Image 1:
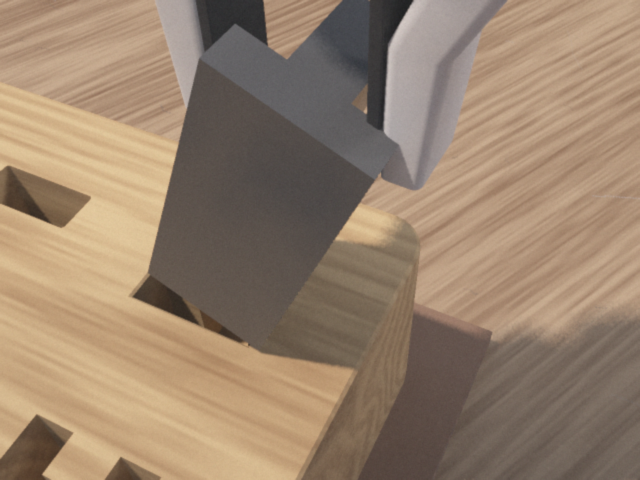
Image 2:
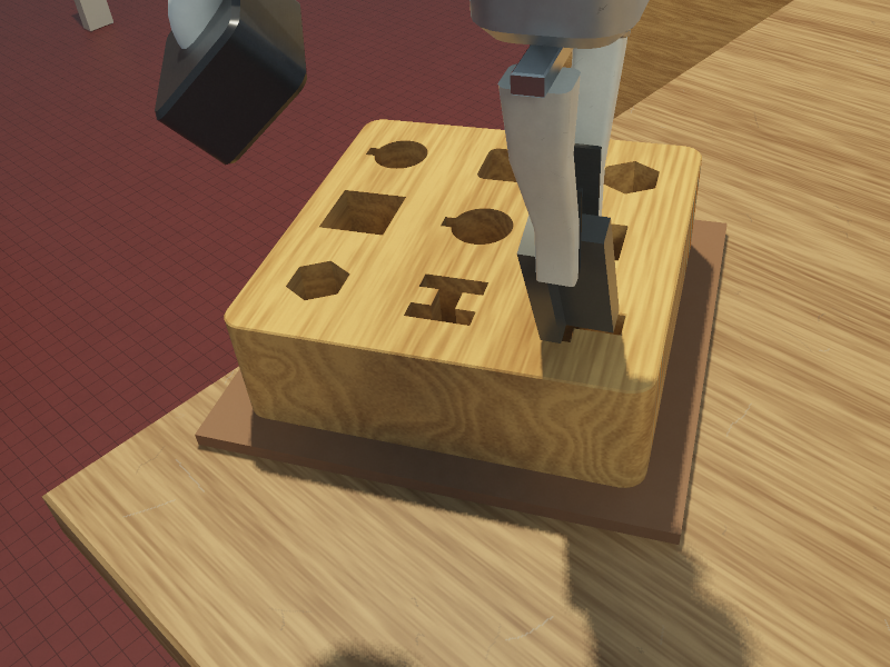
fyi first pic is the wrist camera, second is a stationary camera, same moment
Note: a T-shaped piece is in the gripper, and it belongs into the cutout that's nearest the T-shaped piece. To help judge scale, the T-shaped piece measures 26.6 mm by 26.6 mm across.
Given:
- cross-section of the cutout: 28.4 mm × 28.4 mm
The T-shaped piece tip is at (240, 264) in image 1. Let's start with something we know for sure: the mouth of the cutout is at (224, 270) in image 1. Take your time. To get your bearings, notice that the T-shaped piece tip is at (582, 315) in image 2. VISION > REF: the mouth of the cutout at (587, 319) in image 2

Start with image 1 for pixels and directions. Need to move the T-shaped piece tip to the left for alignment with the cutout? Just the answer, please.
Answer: Yes
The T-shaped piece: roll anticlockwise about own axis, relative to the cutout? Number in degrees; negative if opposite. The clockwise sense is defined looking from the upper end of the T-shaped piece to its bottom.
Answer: -3
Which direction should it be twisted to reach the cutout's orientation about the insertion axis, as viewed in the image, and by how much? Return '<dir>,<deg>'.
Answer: counterclockwise,3
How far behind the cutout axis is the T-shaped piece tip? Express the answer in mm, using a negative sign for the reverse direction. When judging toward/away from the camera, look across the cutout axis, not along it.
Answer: -4.3
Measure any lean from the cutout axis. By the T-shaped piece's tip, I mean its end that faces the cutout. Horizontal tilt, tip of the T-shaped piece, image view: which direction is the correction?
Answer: Right
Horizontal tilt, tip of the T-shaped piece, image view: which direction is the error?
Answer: Left
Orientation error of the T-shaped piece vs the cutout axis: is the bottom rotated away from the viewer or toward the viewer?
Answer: Away
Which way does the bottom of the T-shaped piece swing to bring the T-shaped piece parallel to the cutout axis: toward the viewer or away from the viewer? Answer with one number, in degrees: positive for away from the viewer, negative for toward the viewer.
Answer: -16
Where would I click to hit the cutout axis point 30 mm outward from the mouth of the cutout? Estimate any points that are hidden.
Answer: (203, 169)
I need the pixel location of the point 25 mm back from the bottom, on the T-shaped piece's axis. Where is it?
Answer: (269, 203)
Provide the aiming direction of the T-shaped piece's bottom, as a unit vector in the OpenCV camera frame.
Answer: [-0.30, 0.46, 0.84]
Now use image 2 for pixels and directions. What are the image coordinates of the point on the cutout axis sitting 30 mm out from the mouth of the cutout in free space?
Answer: (589, 258)
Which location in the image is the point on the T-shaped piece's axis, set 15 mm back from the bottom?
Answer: (578, 296)
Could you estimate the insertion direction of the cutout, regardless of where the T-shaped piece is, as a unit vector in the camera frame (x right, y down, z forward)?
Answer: [0.08, 0.74, 0.66]
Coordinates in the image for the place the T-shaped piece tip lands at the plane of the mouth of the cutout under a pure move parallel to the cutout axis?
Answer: (581, 327)
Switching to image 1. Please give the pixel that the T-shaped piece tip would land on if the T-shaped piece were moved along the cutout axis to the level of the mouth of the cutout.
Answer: (243, 282)
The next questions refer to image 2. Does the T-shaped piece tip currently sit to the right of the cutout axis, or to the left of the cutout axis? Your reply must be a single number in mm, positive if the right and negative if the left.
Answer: -2.1
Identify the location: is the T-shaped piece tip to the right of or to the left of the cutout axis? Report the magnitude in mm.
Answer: 2.1 mm left
